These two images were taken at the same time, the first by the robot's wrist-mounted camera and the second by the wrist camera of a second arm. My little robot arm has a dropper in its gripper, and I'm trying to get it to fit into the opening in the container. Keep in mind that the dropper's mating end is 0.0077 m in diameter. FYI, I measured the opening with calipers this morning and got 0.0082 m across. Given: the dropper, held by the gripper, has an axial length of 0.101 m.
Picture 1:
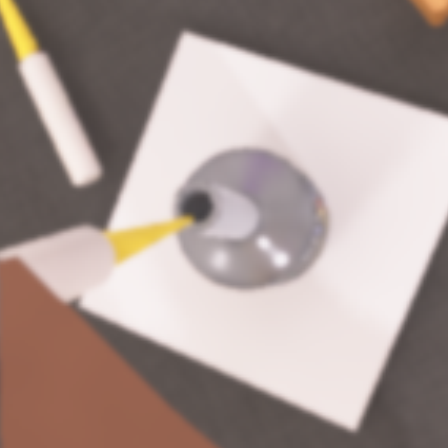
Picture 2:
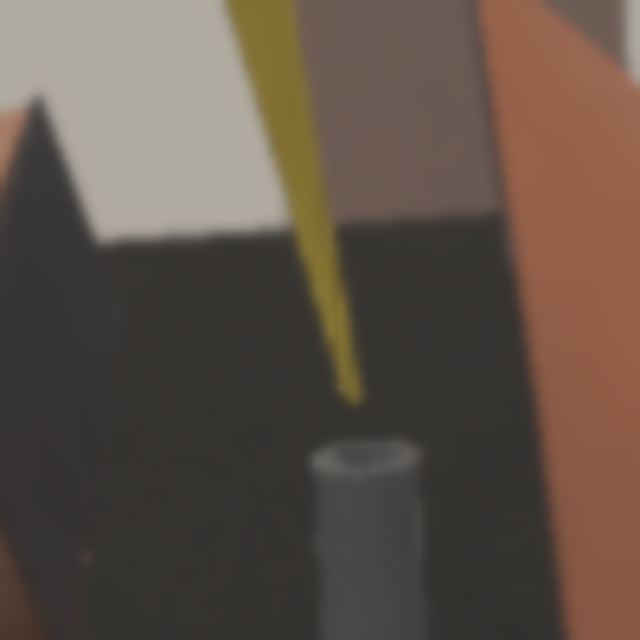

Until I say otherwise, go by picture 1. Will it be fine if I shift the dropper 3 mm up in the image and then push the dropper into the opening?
Not yet. Tilt the dropper's tail end 7 degrees right and 10 degrees up in the image, pivoting on its tip. Then make that move, and guide it straight in.
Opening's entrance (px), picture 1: [196, 206]
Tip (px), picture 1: [189, 219]
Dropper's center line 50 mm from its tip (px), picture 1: [90, 257]
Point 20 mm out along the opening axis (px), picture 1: [174, 201]
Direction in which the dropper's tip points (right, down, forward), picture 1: [0.47, -0.16, 0.87]
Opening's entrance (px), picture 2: [367, 455]
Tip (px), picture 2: [354, 398]
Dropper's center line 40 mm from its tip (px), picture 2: [273, 62]
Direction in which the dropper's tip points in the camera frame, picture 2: [0.21, 0.96, 0.19]
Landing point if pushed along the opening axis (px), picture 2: [356, 464]
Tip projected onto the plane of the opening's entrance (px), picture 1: [197, 221]
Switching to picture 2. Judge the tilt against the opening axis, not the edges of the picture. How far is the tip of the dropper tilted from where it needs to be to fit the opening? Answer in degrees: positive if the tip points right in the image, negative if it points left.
+11°
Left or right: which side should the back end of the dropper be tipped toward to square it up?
Right
